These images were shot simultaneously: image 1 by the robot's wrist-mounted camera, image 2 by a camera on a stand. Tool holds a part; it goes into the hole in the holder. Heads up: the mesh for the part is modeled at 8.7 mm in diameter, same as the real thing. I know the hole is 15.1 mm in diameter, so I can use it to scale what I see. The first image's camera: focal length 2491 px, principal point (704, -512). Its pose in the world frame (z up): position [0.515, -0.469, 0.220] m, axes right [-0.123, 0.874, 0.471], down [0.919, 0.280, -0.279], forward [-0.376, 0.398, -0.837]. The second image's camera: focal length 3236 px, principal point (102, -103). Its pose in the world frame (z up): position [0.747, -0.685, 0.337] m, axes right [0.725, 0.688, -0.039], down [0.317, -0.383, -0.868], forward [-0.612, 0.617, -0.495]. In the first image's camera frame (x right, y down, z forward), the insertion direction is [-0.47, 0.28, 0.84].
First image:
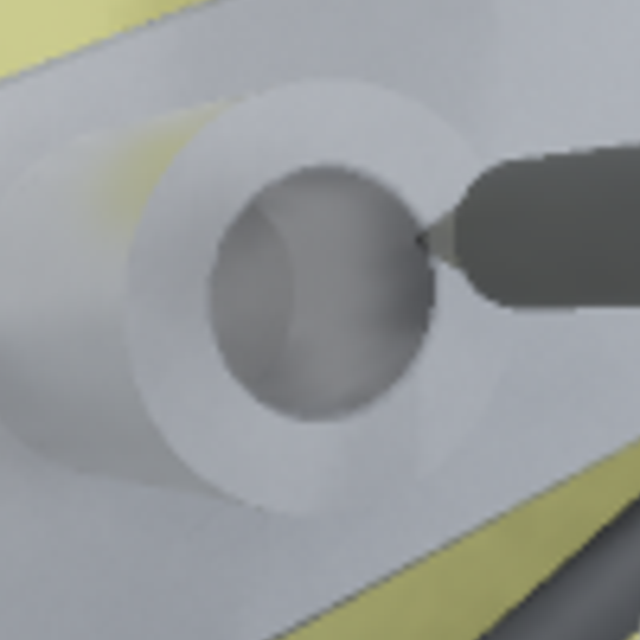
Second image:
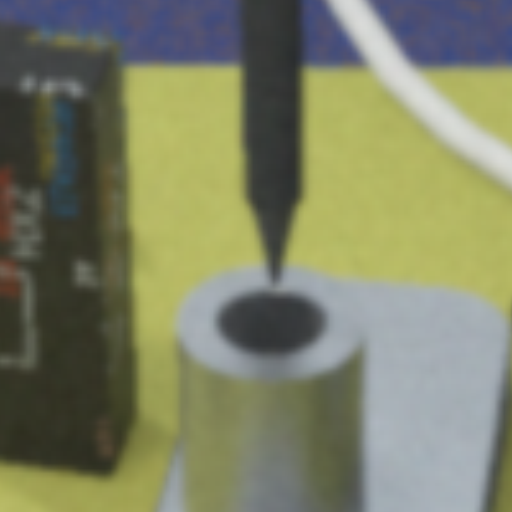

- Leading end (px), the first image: (421, 240)
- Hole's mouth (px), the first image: (328, 291)
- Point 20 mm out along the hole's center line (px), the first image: (448, 287)
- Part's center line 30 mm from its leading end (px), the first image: (626, 226)
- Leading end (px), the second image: (275, 286)
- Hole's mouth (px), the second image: (271, 321)
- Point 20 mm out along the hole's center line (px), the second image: (269, 203)
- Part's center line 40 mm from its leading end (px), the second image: (271, 47)
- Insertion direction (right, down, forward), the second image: [0.04, 0.87, 0.50]
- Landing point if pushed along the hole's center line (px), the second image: (275, 292)
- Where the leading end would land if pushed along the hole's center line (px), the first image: (415, 240)
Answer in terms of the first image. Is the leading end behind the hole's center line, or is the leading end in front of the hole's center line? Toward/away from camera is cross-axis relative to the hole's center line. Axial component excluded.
Behind
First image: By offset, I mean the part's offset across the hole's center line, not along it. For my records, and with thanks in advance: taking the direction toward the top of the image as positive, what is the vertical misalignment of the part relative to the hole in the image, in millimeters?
+3 mm
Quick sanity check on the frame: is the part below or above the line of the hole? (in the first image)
Above
